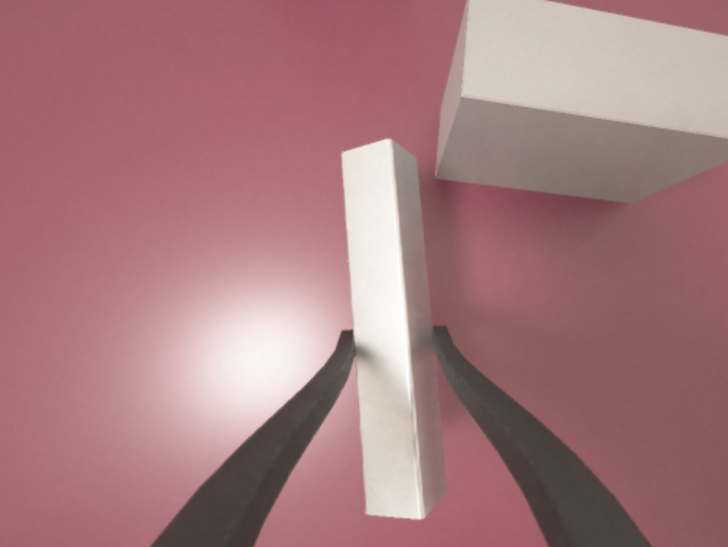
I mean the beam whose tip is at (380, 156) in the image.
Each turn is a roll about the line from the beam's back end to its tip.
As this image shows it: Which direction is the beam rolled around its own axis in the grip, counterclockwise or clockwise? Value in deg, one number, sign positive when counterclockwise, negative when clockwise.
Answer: 29.6

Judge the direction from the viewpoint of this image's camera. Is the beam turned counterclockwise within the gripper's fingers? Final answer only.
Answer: yes

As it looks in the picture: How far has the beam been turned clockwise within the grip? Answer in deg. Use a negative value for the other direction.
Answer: -29.6
